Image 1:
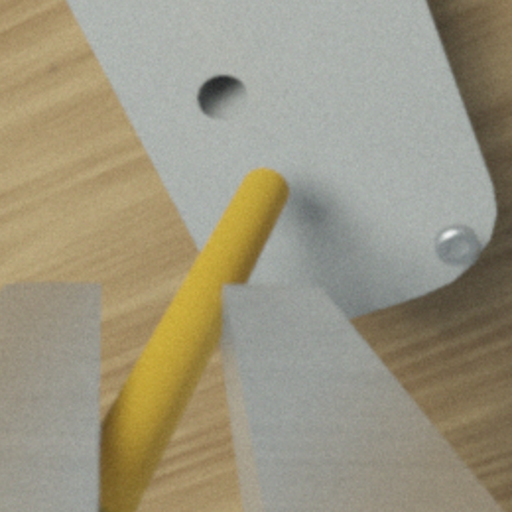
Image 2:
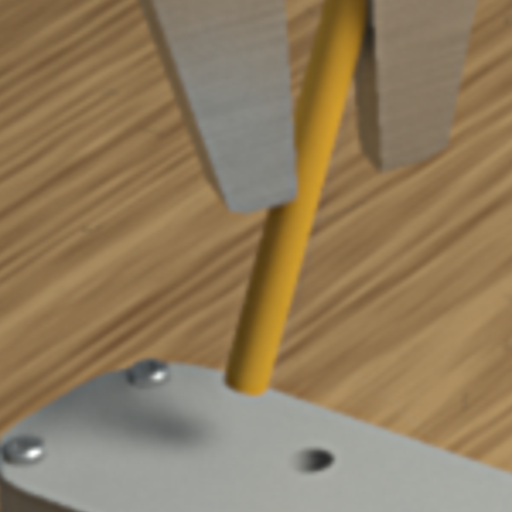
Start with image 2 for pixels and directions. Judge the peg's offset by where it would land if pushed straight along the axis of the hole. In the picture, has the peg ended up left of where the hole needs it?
Yes

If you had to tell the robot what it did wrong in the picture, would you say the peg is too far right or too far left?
I'd say it's too far left.

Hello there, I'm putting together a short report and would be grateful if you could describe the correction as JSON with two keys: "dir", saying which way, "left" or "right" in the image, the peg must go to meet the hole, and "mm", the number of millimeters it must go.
{"dir": "right", "mm": 6}

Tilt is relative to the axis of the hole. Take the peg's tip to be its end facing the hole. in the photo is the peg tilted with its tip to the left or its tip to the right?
left

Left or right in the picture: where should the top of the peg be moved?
Left

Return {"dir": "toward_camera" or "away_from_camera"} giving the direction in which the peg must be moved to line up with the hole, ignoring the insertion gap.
{"dir": "toward_camera"}

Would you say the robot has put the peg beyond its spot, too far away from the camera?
Yes

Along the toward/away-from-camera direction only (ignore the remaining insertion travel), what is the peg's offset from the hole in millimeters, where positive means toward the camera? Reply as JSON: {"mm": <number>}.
{"mm": -4}
